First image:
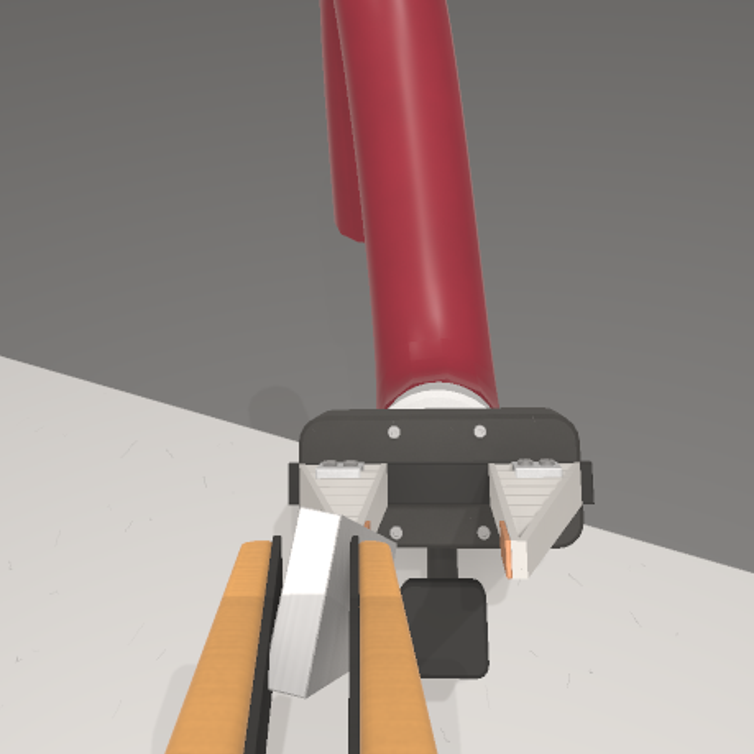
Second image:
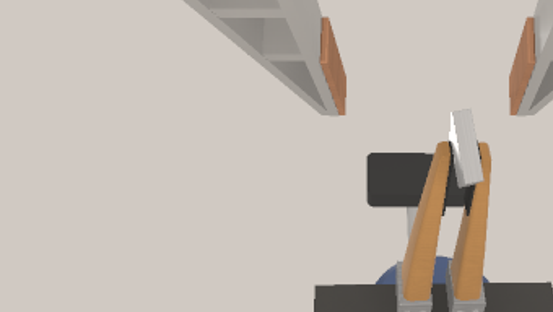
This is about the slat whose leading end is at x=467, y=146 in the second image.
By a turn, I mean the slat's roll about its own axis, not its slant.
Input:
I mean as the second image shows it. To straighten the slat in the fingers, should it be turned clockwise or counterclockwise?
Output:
clockwise

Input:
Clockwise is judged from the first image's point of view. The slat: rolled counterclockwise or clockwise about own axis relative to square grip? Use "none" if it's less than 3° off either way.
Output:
clockwise

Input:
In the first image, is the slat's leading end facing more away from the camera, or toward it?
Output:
away
